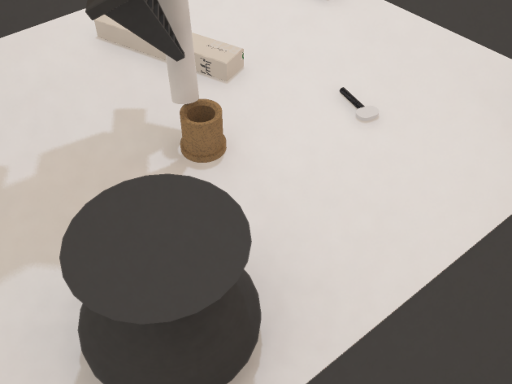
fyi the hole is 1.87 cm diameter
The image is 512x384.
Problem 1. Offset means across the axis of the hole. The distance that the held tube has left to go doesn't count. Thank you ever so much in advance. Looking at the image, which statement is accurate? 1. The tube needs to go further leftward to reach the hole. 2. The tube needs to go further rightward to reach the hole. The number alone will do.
2
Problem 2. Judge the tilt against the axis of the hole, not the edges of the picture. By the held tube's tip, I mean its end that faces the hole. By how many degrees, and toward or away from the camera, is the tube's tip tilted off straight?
14.6 degrees, toward the camera.
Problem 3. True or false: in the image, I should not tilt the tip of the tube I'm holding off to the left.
False
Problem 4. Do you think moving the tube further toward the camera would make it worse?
No
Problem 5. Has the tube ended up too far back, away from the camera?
Yes
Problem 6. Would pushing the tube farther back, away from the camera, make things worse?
Yes
